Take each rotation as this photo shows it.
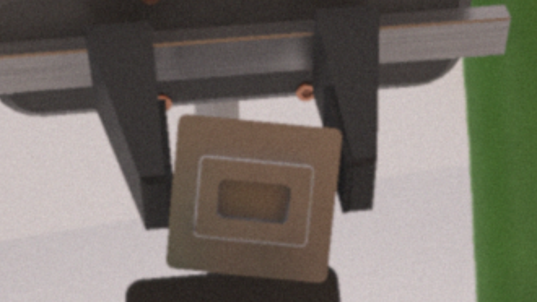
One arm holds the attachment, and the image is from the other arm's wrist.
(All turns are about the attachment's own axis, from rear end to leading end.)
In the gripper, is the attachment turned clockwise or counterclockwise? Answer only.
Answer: clockwise
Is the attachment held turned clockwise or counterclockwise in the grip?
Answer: clockwise
